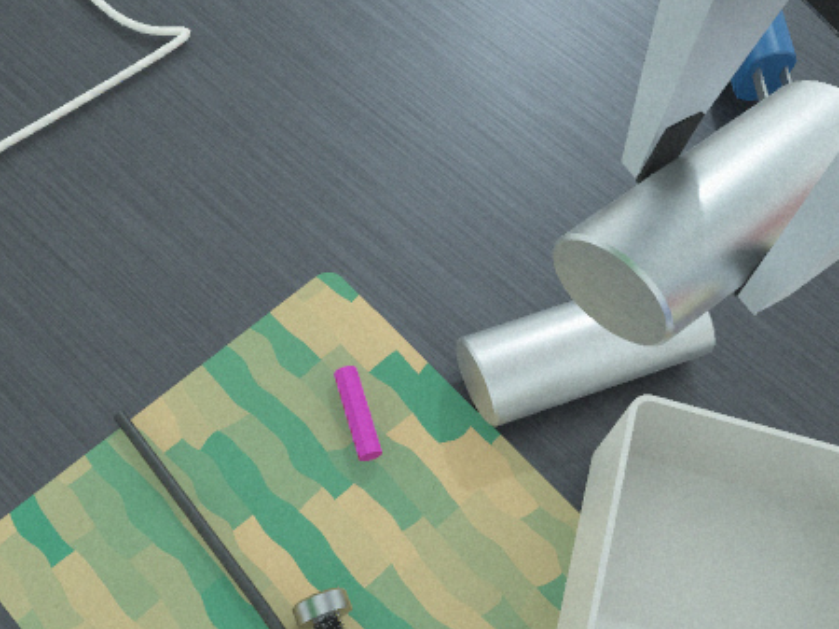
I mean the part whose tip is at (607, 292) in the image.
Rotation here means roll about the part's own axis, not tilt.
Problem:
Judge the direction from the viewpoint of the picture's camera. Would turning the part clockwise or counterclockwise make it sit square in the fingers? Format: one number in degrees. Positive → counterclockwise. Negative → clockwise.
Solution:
-11.4

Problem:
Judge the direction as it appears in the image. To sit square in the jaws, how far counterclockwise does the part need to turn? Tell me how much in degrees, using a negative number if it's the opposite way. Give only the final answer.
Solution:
-11.4
